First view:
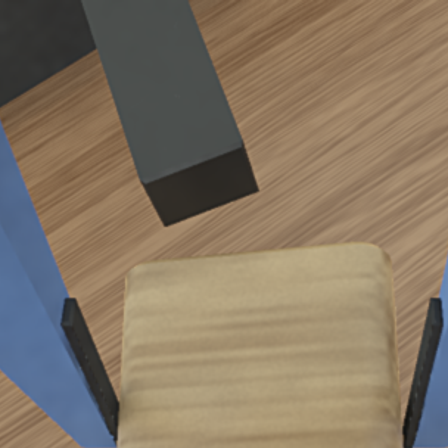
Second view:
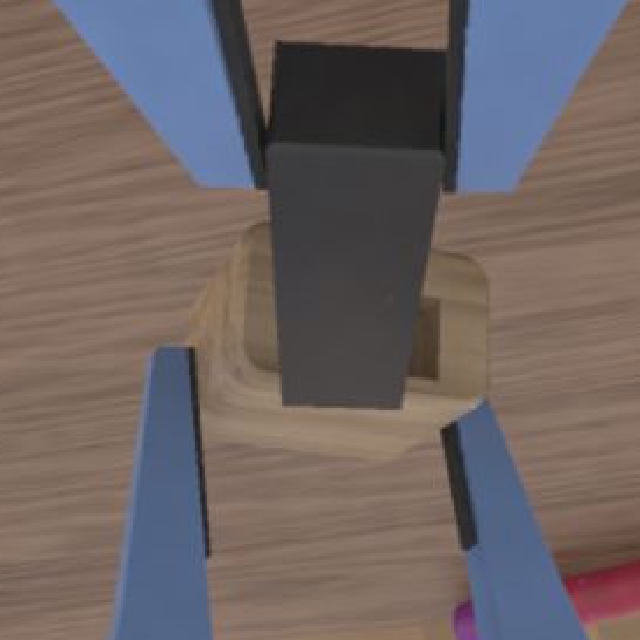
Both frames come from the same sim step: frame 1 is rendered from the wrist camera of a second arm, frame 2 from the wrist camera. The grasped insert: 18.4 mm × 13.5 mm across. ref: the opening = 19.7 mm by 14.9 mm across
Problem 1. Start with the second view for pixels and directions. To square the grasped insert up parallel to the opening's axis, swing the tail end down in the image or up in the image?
Down
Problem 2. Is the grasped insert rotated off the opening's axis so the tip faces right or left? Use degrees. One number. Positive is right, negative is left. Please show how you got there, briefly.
Tip at [343, 367]
50 mm back along its center line: [351, 223]
If it were straight, that would be at [473, 254]
The difference has a component of 116.1 px left
At about 7.56 px/mm, that's 116.1 / 7.56 = 15.4 mm
Its tail end leans asin(15.4 / 50) = 18° that way, so its tip points right
So: 18
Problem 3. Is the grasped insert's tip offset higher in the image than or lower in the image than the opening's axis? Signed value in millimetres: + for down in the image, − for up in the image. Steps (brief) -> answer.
Tip at [343, 367], opening at [386, 331]
Gap along the axis ≈ 12.1 mm
Pushed straight in, it lands at [319, 388]
Its miss has a component of 65.8 px down in the image
Scale that way ≈ 5.77 px/mm
Offset = 65.8 / 5.77 = 11.4 mm
So: 11.4
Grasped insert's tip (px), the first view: [202, 188]
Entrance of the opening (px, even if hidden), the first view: [279, 278]
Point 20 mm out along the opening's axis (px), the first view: [278, 182]
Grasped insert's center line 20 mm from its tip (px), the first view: [172, 104]
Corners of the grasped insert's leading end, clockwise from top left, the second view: [291, 329], [398, 333], [396, 407], [286, 403]
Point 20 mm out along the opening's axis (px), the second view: [430, 292]
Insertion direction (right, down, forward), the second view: [-0.38, 0.41, 0.83]
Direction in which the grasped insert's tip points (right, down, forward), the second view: [-0.08, 0.48, 0.87]
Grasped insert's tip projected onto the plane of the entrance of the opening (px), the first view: [201, 250]
